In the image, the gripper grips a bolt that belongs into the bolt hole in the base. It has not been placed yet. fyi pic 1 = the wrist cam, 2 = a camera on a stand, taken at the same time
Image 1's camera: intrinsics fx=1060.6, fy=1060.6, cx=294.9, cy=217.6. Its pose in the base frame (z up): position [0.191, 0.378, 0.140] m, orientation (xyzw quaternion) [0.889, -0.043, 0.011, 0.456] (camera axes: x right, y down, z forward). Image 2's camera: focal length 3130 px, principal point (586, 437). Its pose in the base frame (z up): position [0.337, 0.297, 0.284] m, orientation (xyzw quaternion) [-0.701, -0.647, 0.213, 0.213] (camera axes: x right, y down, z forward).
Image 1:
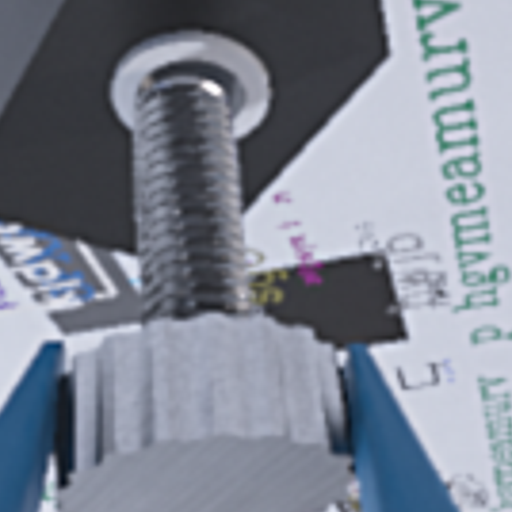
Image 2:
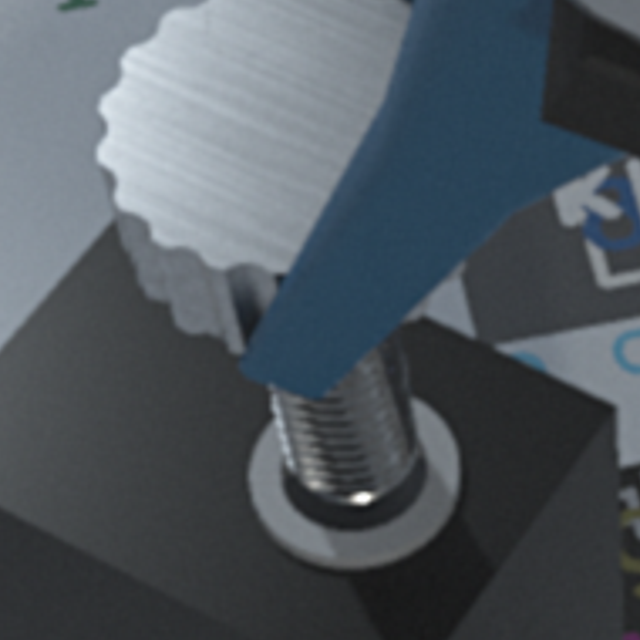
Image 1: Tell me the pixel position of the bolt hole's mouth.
(191, 97)
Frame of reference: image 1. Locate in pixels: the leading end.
(182, 108)
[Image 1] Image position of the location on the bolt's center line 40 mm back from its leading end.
(203, 416)
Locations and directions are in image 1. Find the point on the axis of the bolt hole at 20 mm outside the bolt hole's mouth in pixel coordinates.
(191, 232)
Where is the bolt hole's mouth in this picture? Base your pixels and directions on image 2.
(354, 470)
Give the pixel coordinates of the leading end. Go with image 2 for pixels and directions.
(353, 449)
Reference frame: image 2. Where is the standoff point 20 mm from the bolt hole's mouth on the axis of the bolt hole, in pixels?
(334, 336)
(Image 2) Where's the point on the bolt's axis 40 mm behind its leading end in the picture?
(297, 182)
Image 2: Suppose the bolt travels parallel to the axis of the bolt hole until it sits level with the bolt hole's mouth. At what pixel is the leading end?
(355, 460)
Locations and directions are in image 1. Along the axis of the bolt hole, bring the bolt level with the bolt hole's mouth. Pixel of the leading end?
(182, 97)
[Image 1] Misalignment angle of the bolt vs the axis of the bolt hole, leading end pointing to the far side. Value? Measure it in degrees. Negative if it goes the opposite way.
-1.1
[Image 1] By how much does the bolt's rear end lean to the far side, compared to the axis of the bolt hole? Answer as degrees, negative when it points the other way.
1.1
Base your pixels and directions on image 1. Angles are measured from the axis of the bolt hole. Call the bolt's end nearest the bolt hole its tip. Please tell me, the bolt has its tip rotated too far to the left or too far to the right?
Too far to the left.
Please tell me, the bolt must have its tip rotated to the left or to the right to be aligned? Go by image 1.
To the right.
